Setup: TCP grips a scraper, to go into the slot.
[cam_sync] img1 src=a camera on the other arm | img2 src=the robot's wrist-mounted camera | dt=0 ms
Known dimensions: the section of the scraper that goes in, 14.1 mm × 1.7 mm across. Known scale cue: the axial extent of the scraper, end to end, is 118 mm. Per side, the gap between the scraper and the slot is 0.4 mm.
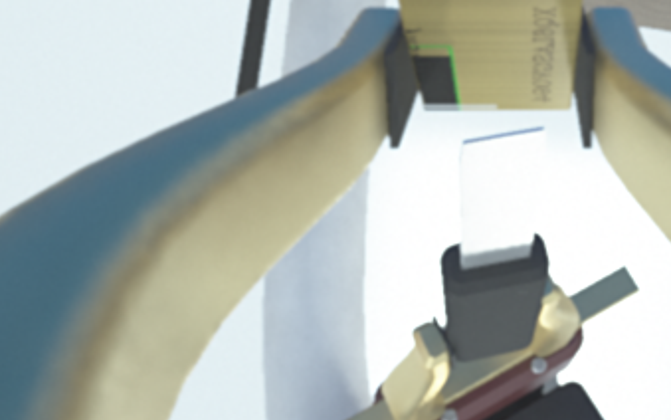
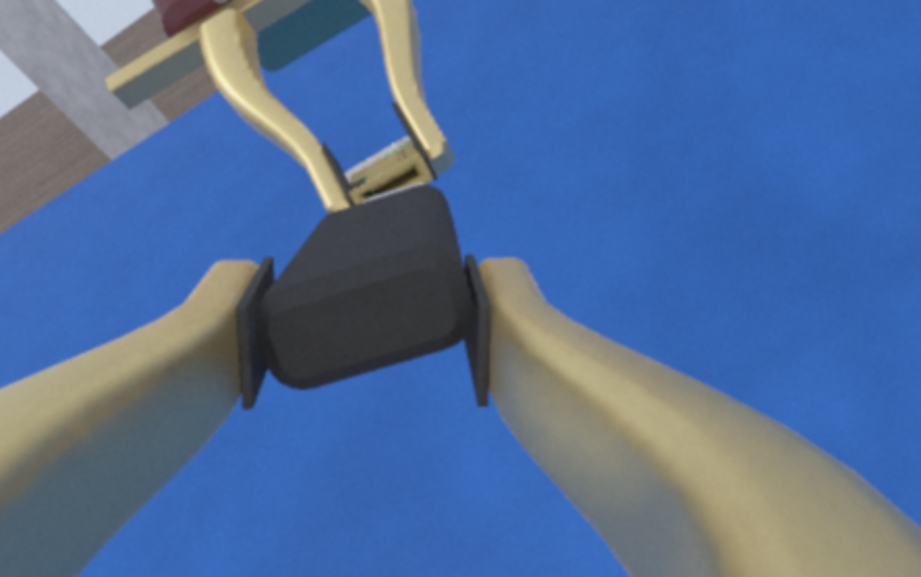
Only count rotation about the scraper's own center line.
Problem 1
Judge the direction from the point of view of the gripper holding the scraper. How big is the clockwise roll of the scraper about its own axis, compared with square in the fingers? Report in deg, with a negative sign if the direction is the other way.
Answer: -17.1
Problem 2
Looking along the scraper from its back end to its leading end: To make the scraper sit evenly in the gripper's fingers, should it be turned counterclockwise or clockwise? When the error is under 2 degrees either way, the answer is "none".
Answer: Clockwise
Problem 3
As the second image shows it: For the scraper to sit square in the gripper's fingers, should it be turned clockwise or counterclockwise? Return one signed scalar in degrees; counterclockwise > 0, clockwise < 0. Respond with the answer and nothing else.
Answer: -17.1
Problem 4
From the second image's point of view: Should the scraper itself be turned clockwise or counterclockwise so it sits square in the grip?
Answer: Clockwise
